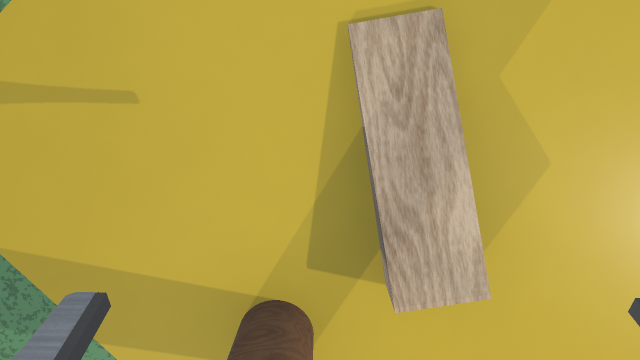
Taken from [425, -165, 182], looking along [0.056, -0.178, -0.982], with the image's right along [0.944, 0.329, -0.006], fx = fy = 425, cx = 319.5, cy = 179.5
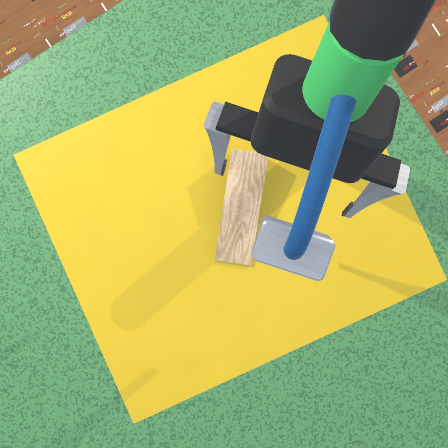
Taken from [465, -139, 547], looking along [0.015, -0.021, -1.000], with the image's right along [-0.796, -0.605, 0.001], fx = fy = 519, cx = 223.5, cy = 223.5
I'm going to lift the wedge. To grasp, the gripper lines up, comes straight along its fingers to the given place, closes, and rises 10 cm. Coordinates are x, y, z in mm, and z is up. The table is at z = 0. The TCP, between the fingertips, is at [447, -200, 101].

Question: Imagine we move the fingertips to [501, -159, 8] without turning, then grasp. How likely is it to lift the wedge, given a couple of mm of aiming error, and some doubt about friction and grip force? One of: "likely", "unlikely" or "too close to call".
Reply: too close to call
